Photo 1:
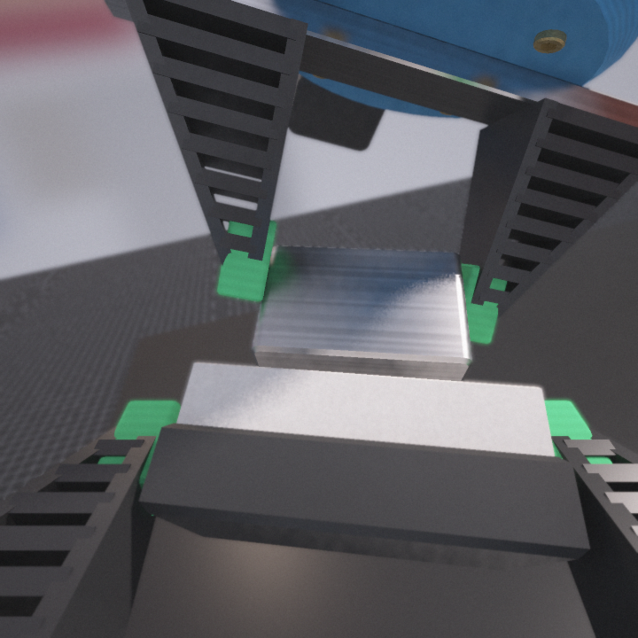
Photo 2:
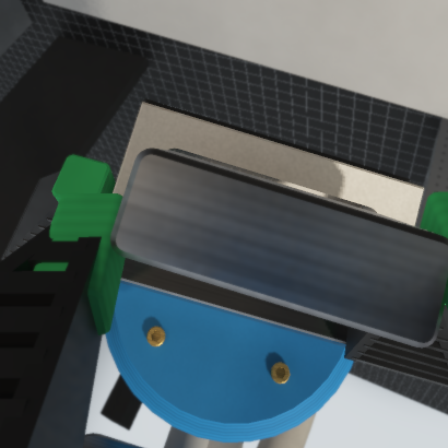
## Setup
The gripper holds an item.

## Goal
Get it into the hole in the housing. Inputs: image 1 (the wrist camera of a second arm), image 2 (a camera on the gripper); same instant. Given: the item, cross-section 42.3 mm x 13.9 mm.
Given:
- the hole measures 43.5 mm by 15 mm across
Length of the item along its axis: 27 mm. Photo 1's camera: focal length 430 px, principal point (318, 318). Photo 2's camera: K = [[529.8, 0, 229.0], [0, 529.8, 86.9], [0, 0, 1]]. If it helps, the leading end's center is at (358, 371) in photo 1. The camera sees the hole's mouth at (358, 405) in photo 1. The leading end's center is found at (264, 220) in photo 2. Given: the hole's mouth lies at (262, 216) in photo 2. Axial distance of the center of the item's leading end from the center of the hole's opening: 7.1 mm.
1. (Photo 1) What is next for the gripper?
It's lined up and straight, so push it straight in.
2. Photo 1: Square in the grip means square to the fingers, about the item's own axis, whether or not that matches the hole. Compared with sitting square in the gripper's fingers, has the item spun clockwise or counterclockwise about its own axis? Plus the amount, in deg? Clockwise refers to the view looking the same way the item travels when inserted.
clockwise, 17 degrees
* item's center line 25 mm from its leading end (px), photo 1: (362, 274)
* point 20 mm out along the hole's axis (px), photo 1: (363, 318)
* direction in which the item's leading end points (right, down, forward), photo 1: [-0.09, 0.84, -0.54]
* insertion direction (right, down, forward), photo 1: [-0.10, 0.84, -0.54]
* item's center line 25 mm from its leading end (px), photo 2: (282, 244)
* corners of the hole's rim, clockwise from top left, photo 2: (164, 144), (383, 211), (363, 290), (139, 222)
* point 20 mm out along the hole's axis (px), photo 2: (276, 232)
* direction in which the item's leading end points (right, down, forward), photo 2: [-0.03, 0.13, 0.99]
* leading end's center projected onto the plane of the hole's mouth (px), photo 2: (260, 216)
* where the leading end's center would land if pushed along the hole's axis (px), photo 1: (356, 405)
